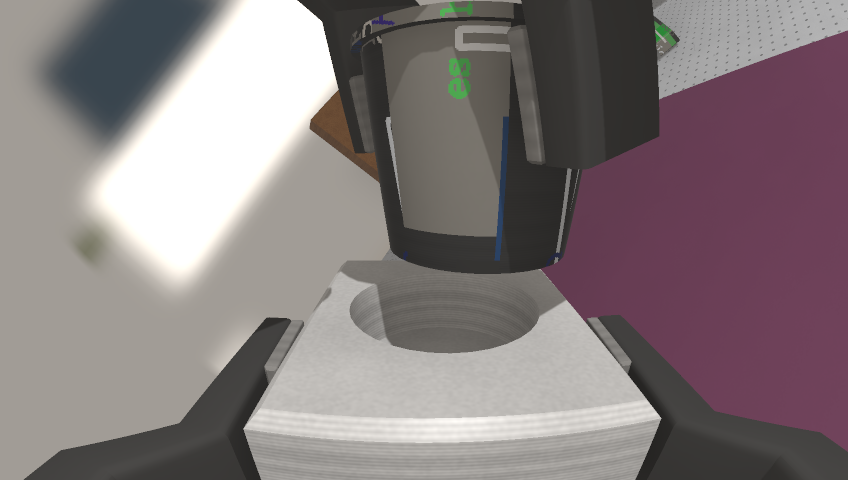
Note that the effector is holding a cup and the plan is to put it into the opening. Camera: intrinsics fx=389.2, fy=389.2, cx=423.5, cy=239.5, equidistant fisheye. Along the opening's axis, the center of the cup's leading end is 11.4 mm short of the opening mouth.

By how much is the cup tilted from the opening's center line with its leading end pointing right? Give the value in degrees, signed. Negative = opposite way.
0

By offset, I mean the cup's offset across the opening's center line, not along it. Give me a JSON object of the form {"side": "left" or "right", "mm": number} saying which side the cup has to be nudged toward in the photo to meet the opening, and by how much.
{"side": "left", "mm": 5}

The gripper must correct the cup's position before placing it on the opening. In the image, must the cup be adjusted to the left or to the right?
To the left

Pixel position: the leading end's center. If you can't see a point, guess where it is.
(477, 244)

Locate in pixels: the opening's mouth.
(444, 304)

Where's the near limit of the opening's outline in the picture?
(438, 352)

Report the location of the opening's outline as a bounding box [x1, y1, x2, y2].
[349, 273, 538, 352]

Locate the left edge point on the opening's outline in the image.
(353, 299)

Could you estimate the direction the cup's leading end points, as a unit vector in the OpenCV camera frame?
[0.00, 0.97, 0.25]

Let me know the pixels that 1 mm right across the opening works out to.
5.5

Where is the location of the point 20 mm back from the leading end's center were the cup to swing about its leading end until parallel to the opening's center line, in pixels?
(480, 126)

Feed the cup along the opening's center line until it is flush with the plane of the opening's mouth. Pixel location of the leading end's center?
(474, 305)

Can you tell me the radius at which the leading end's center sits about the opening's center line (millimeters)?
5
